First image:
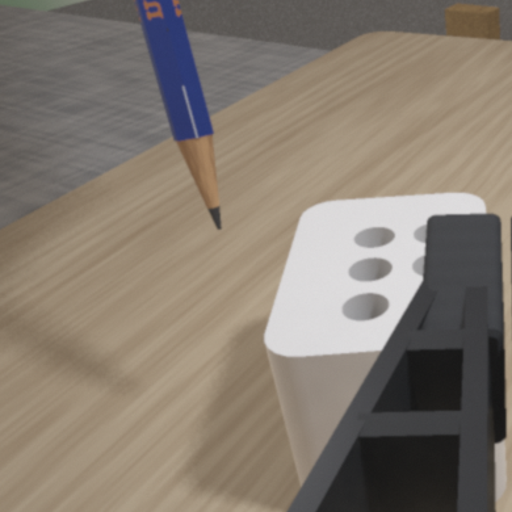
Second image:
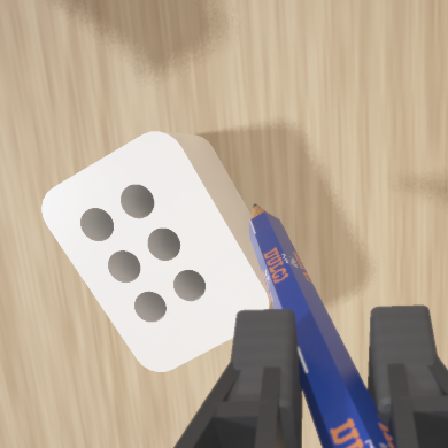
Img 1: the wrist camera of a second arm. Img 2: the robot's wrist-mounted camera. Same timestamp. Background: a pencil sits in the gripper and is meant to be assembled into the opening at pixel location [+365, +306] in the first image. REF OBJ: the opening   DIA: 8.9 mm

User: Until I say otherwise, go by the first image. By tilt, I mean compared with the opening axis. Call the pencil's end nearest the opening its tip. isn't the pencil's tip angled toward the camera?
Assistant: yes
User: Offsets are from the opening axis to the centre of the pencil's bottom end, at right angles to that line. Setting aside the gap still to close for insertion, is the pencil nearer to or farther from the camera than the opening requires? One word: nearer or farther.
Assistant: farther
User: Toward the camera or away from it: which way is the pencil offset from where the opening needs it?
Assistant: Away
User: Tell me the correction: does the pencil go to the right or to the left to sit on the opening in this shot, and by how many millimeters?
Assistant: To the right, 23.4 millimeters
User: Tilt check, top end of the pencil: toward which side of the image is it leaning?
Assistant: Left
